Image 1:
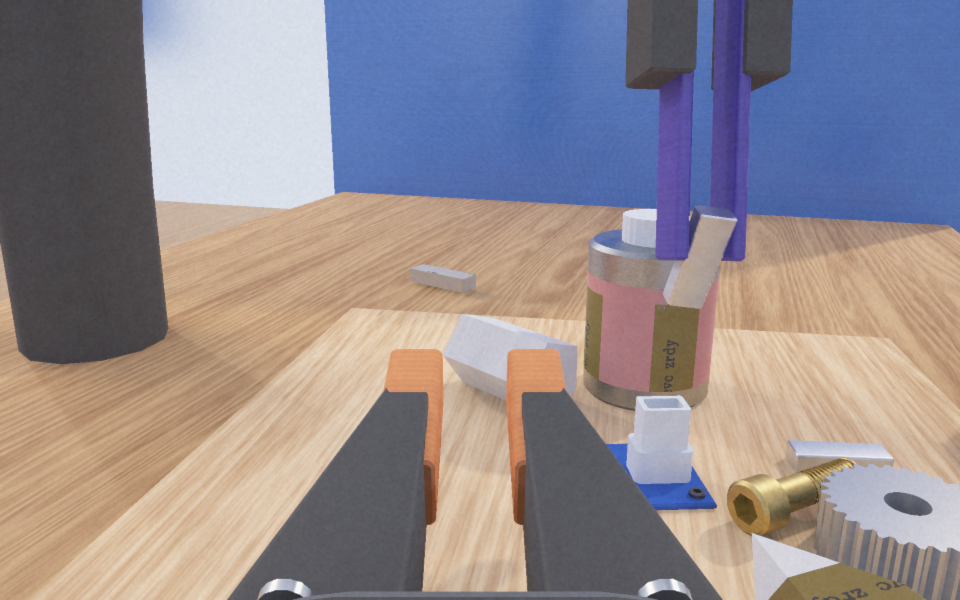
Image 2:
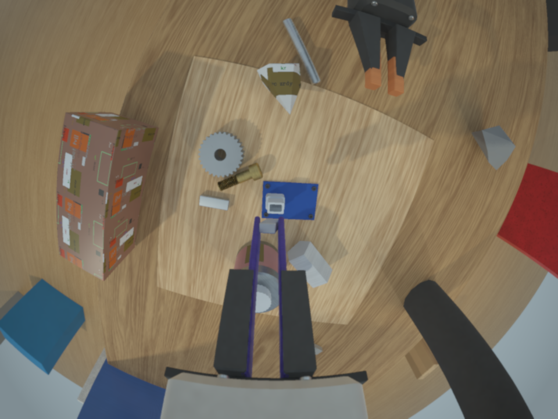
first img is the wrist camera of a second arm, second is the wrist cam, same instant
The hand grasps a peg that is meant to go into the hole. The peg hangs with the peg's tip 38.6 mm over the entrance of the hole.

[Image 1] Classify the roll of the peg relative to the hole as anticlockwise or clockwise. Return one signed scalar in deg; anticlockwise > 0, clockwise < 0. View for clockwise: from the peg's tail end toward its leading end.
+3

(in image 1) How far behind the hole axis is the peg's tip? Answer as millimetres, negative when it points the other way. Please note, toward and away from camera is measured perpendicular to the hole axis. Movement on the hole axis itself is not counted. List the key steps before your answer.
Image 1: leading end at (681, 301), hole at (663, 403)
Image 2: leading end at (272, 223), hole at (275, 208)
Let g be the gap along the axis, d the offset away from image 1's camera, and s the offset to the right in image 1
s ≈ 3.6 mm
In image 1 it looks 36.2 mm out along the axis: 0.91 g + 0.41 d = 36.2
In image 2 it looks 13.3 mm out along the axis: 0.33 g + 0.83 d - 0.44 s = 13.3
Solving: g = 38.6 mm, d = 2.6 mm
Answer: +2.6

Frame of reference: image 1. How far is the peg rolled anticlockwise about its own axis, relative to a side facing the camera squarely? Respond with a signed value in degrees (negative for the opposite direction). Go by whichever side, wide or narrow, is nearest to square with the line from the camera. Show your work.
Across its leading end, its midline runs from (665, 299) to (697, 303)
Square to the camera, that would run from (665, 295) to (698, 307)
So it's rolled about 27° anticlockwise
Answer: +27

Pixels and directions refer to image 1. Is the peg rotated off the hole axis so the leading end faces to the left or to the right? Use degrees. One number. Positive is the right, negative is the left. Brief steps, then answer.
Leading end at (681, 301)
30 mm back along its center line: (710, 227)
If it were straight, that would be at (688, 217)
The difference has a component of 22.2 px to the right
At about 3.08 px/mm, that's 22.2 / 3.08 = 7.2 mm
Its tail end leans asin(7.2 / 30) = 14° that way, so its leading end points to the left
Answer: -14

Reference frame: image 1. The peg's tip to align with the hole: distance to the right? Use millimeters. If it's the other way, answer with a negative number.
-3.6

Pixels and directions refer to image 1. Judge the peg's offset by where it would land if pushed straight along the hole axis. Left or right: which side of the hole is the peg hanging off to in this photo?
right

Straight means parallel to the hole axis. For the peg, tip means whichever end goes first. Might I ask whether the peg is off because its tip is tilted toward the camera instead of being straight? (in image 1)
No

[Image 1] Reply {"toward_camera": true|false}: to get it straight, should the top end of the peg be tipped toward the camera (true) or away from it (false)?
{"toward_camera": false}

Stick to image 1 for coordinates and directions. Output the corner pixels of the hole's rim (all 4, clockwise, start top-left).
(642, 398), (677, 397), (684, 407), (648, 408)

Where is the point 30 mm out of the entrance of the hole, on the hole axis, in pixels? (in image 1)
(669, 325)

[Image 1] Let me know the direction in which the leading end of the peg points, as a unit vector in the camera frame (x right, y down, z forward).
[-0.17, 0.83, 0.53]

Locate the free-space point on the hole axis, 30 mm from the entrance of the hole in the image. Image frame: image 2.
(277, 218)

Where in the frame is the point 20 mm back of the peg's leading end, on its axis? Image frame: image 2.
(270, 225)

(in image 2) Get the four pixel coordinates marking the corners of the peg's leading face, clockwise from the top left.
(266, 219), (279, 219), (279, 227), (266, 226)

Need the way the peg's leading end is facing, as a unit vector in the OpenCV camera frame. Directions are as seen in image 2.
[0.09, -0.05, 0.99]

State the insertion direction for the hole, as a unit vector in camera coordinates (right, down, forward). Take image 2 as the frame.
[-0.05, -0.34, 0.94]

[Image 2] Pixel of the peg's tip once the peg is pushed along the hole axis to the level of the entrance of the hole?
(271, 209)

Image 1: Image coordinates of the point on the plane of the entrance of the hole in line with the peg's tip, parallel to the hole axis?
(673, 401)
